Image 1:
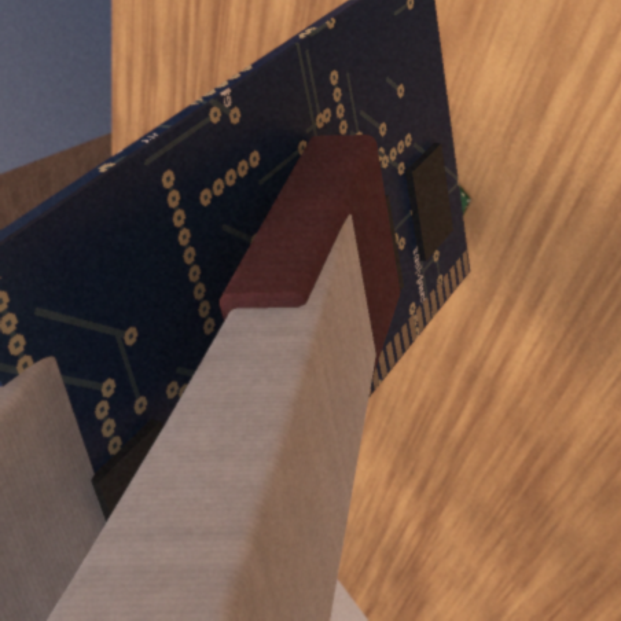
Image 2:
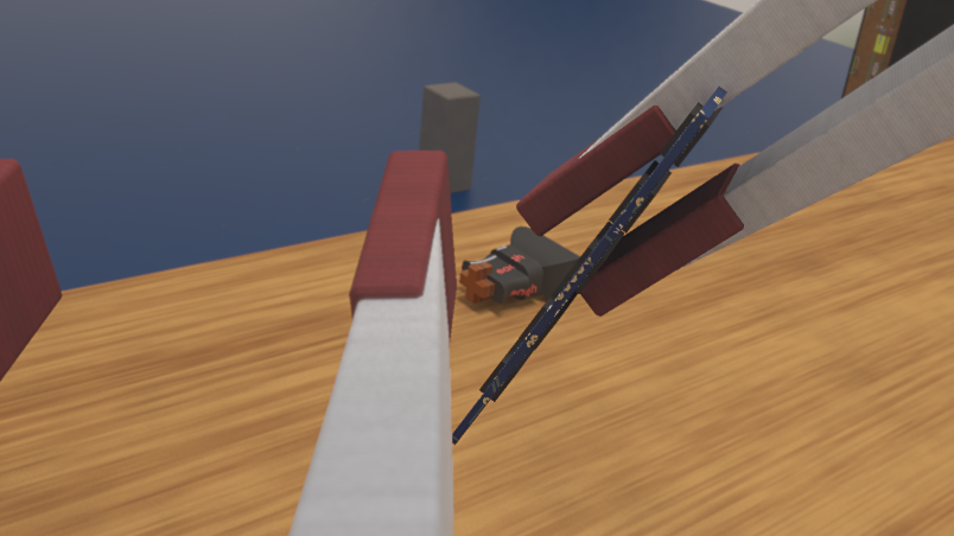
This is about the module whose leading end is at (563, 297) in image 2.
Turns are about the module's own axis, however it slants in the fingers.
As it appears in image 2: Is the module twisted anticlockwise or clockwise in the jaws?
anticlockwise
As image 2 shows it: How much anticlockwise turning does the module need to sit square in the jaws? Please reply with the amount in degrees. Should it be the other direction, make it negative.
-17
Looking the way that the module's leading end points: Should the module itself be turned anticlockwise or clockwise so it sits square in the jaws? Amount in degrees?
anticlockwise, 17 degrees
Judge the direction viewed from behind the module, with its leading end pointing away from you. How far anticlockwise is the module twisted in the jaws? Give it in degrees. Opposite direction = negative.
-17
